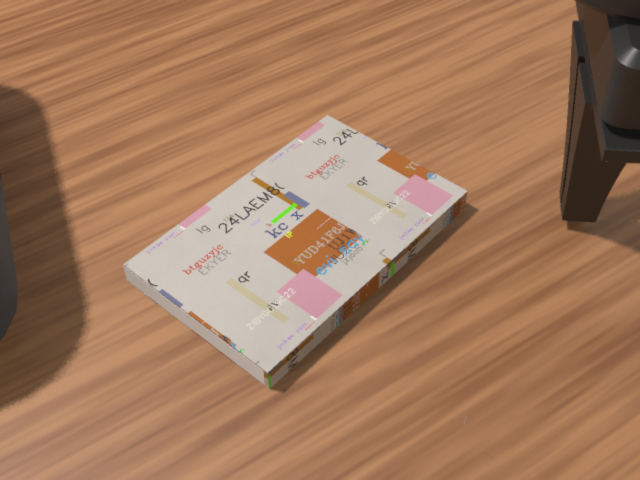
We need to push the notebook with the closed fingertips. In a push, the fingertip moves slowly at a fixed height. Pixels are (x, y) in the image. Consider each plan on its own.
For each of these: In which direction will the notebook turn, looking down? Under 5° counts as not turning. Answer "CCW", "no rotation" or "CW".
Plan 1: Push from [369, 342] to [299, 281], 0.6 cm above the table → CW
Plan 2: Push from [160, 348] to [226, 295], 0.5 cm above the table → no rotation
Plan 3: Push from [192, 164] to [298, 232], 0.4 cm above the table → no rotation
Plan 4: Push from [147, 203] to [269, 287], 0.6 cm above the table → CCW
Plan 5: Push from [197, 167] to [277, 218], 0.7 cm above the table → no rotation
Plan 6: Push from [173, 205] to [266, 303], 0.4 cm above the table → CCW
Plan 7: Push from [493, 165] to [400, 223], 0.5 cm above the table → CW
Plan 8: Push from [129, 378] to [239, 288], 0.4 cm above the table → no rotation
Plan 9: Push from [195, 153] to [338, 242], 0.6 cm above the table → CW
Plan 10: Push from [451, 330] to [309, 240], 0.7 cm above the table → no rotation
